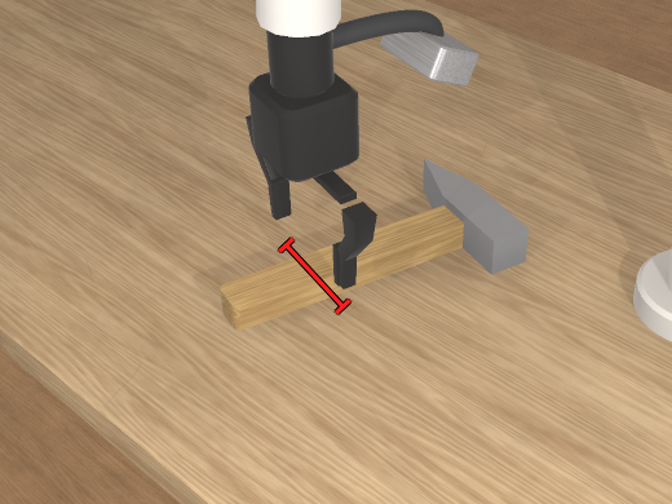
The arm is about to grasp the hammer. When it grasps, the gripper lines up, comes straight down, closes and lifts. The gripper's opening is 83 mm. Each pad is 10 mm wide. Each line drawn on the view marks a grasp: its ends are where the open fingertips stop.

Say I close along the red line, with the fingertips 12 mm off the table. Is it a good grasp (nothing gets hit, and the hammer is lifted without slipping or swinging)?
No
